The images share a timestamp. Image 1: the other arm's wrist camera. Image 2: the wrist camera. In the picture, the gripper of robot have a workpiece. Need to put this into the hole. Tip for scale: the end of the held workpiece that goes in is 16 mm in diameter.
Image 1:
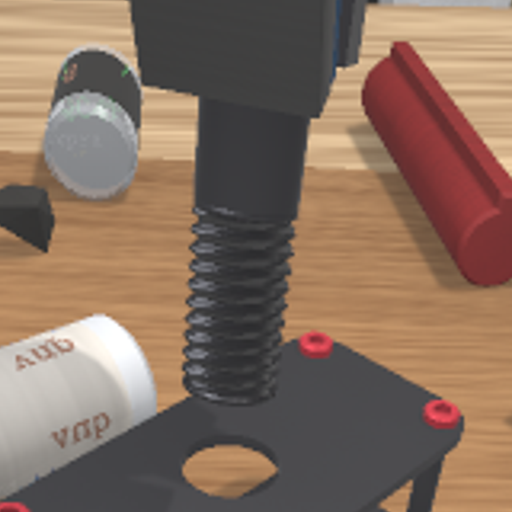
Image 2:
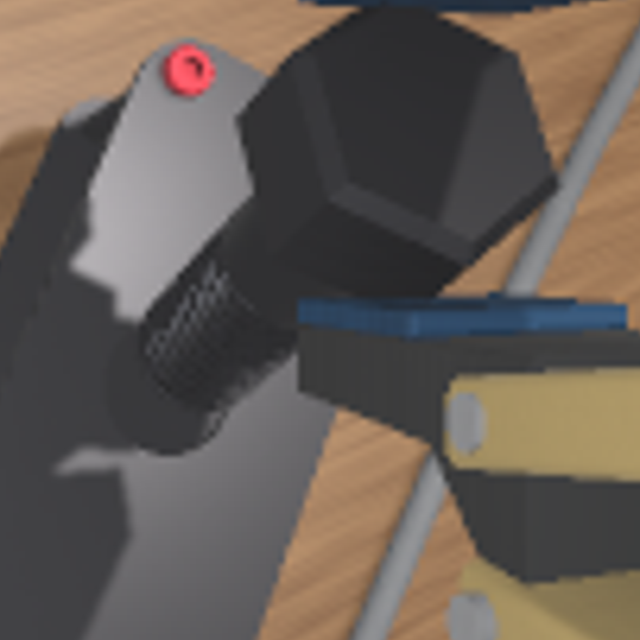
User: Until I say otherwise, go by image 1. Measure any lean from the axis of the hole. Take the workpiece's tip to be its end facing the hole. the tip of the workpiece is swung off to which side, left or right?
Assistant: left
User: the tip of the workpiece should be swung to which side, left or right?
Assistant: right
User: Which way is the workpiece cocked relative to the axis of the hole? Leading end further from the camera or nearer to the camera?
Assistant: nearer
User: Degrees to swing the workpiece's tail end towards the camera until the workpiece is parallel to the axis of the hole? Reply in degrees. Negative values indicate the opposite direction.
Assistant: 14
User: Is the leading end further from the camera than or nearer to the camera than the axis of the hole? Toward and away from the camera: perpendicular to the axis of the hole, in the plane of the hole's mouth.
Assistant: further
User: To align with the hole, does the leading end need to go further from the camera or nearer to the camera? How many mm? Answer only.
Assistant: nearer, 3.2 mm
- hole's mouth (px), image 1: (230, 465)
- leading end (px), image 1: (228, 389)
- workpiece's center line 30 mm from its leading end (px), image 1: (247, 185)
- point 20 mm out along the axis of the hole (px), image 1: (233, 361)
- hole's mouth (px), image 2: (168, 387)
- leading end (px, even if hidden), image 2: (196, 352)
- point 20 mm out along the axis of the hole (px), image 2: (234, 370)
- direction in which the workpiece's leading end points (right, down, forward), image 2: [-0.45, 0.43, 0.79]
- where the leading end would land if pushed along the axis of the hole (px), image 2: (155, 364)
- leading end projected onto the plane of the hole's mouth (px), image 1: (227, 453)
